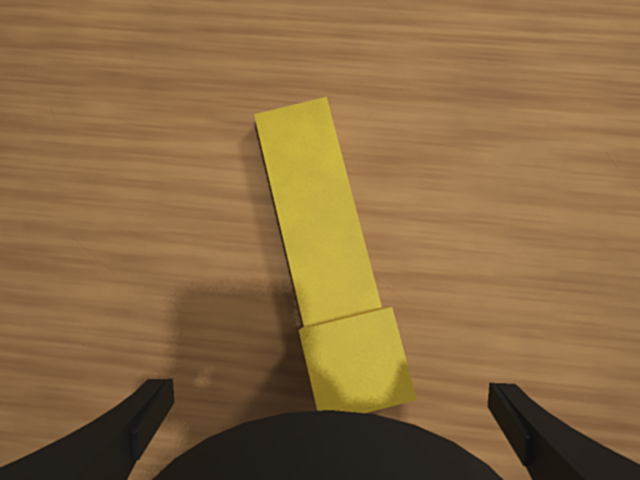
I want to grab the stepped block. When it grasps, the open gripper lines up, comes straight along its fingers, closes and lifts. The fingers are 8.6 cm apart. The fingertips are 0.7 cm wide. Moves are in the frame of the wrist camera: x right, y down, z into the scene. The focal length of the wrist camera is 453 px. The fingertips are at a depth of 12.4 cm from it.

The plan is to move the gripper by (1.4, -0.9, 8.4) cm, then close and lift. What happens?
It slips out as the fingers close.

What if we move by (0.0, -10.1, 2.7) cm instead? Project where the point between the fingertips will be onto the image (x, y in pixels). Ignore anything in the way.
(328, 61)

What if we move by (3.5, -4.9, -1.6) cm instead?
(477, 209)

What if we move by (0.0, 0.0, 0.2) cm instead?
(329, 390)

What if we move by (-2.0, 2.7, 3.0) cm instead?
(268, 443)

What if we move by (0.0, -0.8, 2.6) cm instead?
(328, 343)

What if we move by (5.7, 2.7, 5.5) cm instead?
(469, 412)

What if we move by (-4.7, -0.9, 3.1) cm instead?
(190, 335)

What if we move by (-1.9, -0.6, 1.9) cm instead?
(268, 352)
